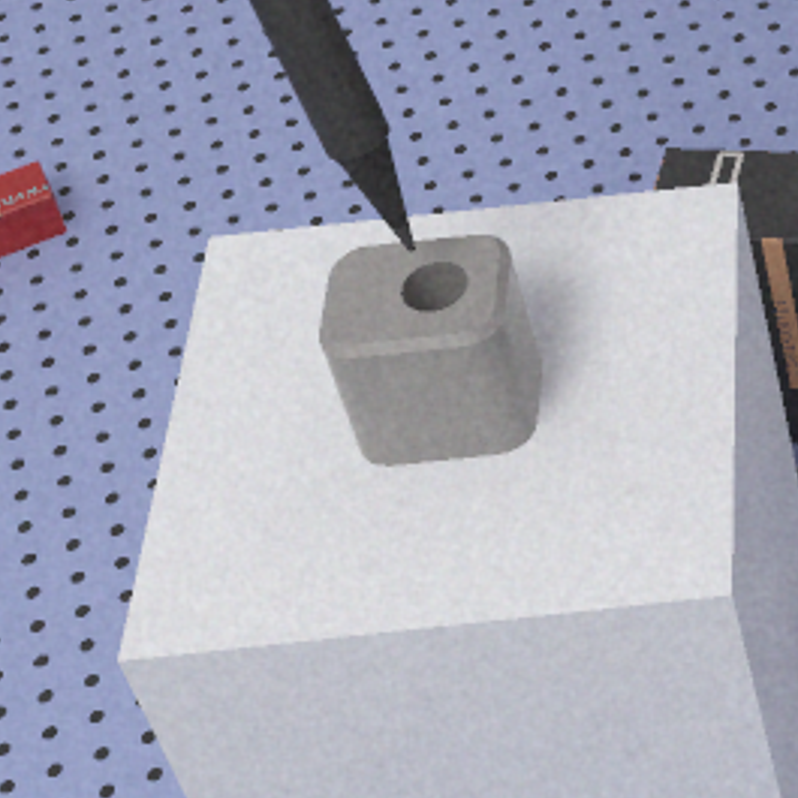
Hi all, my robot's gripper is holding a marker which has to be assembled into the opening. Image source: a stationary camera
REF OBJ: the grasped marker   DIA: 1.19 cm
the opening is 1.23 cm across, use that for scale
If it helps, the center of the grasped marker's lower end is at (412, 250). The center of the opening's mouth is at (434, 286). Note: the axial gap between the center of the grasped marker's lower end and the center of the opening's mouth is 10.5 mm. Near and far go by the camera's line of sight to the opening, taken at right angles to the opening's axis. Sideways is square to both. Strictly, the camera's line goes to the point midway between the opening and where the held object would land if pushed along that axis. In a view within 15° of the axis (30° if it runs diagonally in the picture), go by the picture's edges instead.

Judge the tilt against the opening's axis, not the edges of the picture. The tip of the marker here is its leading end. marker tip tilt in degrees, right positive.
7
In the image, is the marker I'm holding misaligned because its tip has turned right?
Yes
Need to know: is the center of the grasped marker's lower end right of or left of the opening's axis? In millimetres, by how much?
left, 2 mm
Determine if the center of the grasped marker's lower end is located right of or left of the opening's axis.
left
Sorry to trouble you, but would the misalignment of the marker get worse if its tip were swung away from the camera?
No
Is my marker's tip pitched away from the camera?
No.
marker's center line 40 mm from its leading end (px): (324, 71)
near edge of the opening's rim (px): (442, 309)
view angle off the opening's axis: 45°
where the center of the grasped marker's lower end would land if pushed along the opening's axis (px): (425, 289)
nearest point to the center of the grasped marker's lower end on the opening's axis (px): (422, 247)
